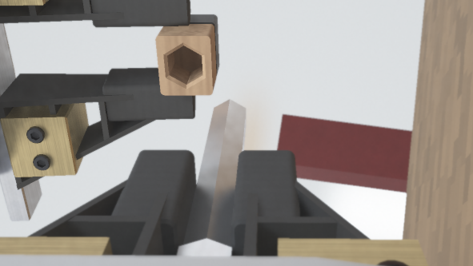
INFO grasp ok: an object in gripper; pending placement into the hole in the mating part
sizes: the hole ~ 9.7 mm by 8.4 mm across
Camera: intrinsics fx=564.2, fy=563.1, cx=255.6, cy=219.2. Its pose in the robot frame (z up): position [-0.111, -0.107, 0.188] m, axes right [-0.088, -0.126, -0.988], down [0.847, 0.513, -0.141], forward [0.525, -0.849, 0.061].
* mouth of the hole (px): [184, 66]
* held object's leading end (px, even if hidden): [230, 115]
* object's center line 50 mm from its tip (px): [212, 229]
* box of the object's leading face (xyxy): [216, 101, 244, 129]
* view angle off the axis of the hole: 19 degrees
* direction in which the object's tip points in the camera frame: [0.02, -0.54, 0.84]

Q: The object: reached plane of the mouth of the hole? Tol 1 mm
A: no
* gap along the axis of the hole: 7 mm
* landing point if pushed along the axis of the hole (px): [231, 104]

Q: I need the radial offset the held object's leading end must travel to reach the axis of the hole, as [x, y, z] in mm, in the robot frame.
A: [-8.6, 1.4, 12.0]

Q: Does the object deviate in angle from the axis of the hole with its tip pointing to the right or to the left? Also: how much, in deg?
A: 0 degrees

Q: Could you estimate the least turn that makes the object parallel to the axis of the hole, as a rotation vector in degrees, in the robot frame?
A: [0, 0, 0]

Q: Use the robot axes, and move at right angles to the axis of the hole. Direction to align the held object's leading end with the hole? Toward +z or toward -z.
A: +z

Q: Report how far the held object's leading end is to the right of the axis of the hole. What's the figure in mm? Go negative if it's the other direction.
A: 14

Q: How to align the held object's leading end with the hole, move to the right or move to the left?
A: left

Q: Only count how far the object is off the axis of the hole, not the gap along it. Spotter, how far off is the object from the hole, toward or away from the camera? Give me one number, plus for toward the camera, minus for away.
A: -6 mm

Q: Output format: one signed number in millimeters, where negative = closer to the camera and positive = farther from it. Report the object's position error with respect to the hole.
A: 6

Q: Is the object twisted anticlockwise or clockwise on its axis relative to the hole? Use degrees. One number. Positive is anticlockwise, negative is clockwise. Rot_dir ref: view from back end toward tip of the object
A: -1

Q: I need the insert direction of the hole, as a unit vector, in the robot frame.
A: [-0.01, -0.99, 0.11]
